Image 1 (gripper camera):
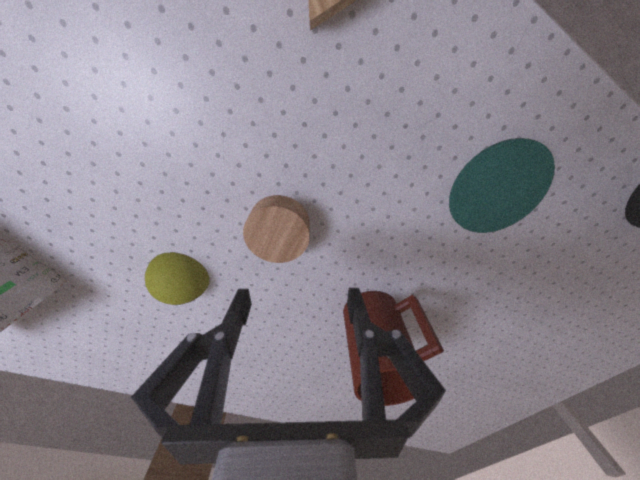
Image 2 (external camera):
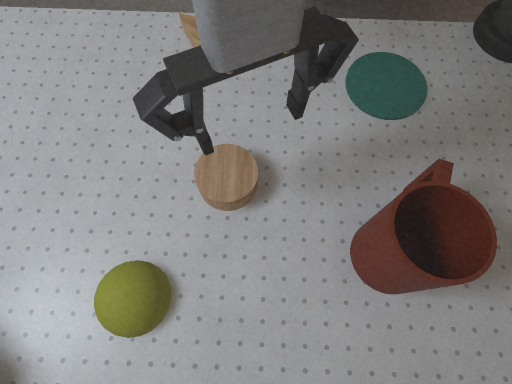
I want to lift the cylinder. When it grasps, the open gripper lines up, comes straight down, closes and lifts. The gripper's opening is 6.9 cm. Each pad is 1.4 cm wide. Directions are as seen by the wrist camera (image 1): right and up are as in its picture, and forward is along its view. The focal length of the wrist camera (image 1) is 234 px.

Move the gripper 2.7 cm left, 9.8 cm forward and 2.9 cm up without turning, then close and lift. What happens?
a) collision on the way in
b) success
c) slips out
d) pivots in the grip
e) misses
c
